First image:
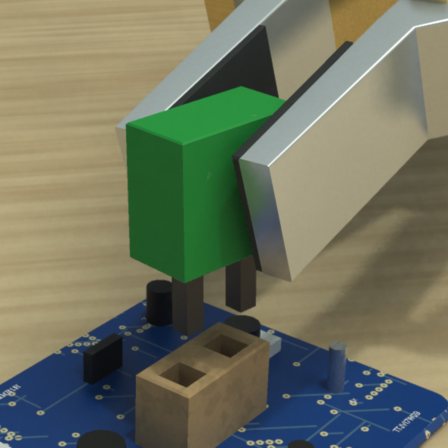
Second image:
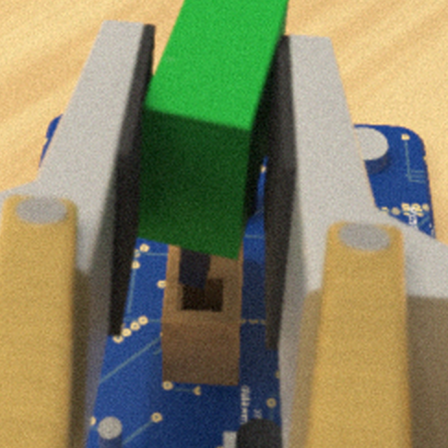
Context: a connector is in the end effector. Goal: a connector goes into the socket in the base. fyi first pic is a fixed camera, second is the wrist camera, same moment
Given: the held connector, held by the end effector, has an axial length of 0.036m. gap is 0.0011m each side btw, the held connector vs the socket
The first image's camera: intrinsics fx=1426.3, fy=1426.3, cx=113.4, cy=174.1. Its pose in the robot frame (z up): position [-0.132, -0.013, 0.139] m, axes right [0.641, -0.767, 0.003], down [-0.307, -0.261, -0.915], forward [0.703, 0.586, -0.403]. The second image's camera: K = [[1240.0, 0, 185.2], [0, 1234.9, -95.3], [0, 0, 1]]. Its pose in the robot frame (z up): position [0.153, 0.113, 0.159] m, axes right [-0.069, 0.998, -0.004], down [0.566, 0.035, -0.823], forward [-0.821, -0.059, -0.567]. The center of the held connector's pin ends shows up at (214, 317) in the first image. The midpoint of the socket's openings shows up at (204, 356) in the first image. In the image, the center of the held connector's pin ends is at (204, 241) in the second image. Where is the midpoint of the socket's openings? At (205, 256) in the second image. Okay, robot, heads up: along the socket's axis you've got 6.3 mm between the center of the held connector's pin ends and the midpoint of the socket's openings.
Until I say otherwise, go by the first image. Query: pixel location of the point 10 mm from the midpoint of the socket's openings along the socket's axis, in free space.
(206, 303)

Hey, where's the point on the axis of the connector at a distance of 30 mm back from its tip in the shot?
(213, 148)

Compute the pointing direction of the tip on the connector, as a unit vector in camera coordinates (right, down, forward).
[0.03, 0.93, 0.38]

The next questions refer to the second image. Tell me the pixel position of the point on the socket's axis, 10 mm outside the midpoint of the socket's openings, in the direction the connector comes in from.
(205, 209)

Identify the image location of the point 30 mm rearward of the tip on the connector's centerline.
(216, 83)

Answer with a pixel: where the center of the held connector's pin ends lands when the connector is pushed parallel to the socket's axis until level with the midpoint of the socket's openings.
(204, 271)

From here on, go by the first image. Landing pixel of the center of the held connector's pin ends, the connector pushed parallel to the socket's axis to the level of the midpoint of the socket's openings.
(213, 350)

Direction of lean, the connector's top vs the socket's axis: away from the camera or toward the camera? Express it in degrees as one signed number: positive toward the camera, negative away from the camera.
-2

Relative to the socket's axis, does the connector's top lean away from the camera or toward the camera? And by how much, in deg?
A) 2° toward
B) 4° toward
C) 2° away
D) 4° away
C

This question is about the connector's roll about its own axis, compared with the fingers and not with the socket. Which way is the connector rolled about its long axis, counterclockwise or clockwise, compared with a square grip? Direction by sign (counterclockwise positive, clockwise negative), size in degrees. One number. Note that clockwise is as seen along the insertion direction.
-10

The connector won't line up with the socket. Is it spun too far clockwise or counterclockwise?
It's spun 10° too far clockwise.

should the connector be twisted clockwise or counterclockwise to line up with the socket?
counterclockwise

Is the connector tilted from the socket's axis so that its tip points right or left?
right

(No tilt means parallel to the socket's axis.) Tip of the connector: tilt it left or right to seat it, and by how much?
Left by 2°

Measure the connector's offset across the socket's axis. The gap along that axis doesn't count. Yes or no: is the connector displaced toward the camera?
No

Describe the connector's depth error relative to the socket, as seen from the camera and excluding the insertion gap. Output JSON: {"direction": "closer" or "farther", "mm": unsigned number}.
{"direction": "farther", "mm": 2}

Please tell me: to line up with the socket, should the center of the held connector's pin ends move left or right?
left

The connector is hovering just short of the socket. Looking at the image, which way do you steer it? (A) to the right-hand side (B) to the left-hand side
B

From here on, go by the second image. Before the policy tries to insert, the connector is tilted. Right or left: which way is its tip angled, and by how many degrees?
Left, 3 degrees

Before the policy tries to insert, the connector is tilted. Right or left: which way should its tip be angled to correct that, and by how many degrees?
Right, 3 degrees

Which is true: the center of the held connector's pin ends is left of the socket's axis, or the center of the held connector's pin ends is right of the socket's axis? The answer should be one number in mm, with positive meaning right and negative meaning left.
0
